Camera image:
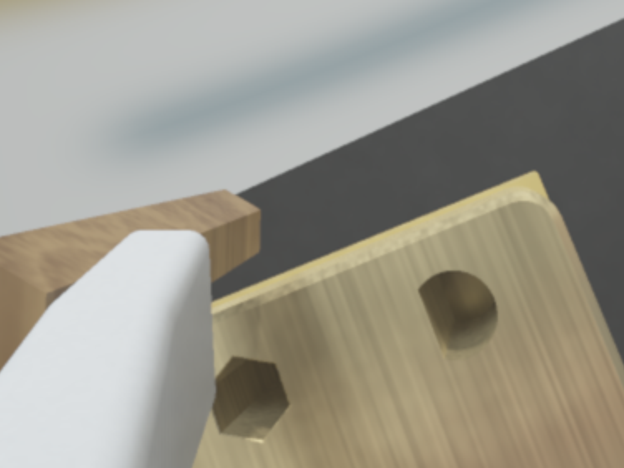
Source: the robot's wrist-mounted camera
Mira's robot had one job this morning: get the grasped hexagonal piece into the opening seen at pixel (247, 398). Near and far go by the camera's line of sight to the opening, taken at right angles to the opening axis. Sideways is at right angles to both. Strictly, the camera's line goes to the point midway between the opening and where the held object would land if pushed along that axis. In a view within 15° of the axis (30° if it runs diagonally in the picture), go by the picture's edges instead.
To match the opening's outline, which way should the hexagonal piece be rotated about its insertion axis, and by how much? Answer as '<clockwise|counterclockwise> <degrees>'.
counterclockwise 22
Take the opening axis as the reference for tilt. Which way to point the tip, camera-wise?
Toward the camera.
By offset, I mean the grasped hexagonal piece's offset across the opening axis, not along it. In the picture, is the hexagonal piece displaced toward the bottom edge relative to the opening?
No
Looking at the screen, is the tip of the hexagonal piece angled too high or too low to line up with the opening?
Too high
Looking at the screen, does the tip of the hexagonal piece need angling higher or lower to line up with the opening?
Lower
